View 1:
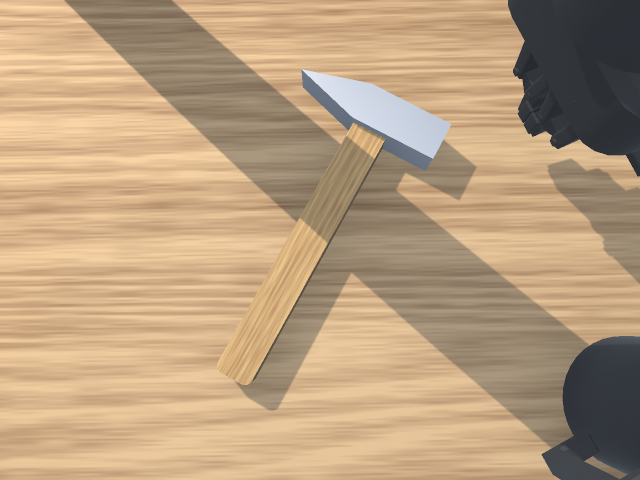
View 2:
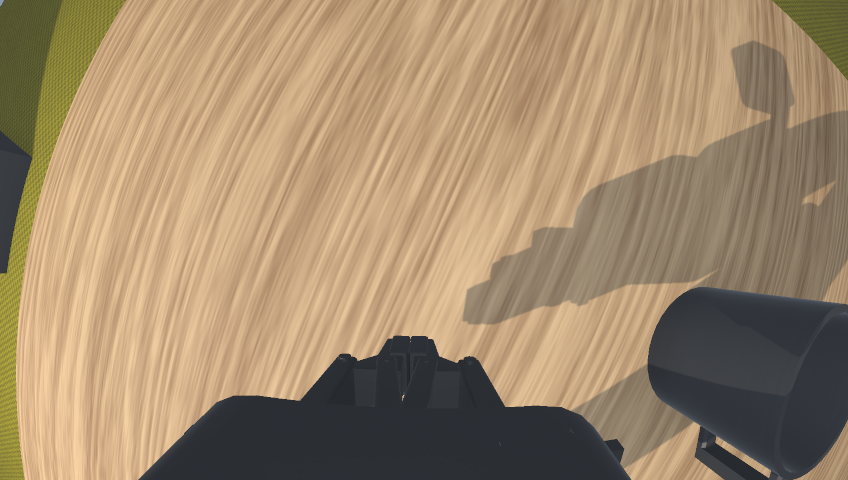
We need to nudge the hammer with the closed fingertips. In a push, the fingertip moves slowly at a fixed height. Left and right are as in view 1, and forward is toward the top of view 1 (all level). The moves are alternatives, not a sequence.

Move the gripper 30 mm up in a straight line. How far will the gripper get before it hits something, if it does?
All the way

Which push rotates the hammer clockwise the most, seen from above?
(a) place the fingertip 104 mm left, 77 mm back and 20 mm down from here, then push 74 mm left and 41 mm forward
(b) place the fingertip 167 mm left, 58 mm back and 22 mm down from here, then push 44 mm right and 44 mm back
(a)

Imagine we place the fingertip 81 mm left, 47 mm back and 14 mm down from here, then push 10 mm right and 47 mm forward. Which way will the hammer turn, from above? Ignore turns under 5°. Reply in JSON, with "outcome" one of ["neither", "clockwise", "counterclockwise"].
{"outcome": "counterclockwise"}

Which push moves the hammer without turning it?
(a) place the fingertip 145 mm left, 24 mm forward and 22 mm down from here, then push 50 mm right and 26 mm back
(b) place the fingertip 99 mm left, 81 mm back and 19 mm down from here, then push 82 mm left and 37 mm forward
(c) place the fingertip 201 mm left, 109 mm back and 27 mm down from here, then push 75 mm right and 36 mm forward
(a)

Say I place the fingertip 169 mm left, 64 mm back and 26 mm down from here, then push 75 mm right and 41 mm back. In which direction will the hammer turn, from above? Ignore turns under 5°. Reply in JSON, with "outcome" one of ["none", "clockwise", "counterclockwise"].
{"outcome": "counterclockwise"}
